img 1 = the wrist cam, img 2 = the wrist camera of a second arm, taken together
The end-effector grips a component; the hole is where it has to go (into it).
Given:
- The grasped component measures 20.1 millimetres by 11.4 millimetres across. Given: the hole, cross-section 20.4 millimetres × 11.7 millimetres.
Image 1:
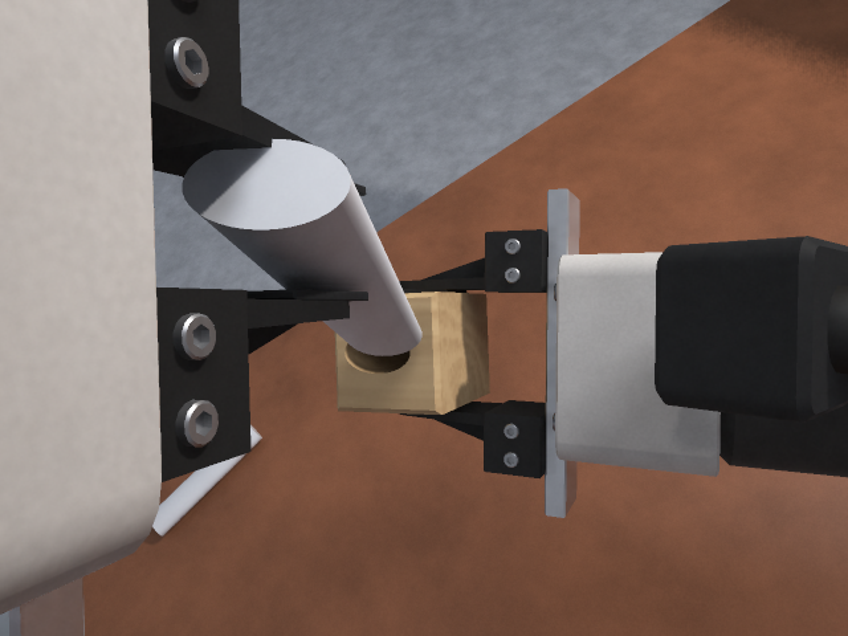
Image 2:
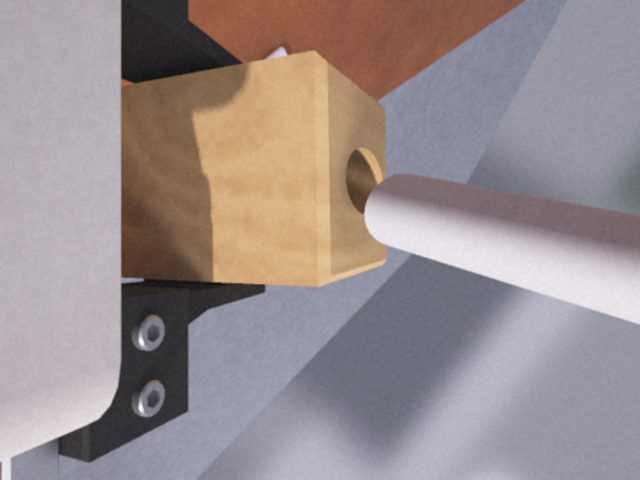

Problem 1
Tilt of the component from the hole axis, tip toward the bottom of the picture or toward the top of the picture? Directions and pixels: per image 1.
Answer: down
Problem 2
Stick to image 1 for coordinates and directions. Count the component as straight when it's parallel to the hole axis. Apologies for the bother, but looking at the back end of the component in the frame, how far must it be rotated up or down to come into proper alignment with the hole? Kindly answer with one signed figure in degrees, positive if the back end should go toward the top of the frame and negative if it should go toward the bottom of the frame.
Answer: -12°
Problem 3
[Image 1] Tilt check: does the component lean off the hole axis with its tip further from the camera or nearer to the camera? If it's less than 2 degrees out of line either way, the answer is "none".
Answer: further
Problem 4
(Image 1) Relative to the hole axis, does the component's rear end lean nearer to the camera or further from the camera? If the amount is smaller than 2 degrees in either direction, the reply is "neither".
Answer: nearer
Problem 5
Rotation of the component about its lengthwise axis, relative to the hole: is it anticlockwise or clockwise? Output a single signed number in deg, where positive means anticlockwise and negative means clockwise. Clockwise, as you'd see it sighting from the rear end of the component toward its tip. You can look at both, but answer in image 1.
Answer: -1
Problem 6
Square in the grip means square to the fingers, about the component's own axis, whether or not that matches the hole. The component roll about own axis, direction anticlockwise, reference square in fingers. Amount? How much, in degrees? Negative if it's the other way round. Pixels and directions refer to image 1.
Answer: -2
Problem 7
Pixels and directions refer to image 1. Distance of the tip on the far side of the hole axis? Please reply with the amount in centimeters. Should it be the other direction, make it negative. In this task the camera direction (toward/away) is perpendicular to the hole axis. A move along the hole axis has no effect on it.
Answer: -0.7
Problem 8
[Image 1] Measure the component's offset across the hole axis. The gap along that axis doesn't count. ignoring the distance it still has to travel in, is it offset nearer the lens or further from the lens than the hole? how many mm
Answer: nearer the lens, 7 mm
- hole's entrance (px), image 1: [376, 352]
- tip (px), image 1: [383, 334]
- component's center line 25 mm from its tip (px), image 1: [365, 311]
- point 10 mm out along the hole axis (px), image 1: [358, 355]
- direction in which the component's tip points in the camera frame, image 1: [0.09, 0.22, 0.97]
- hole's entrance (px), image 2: [366, 181]
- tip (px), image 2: [403, 210]
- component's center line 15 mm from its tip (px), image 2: [498, 233]
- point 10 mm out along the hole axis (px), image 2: [423, 178]
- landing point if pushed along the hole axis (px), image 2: [354, 211]
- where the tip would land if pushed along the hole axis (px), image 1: [397, 332]
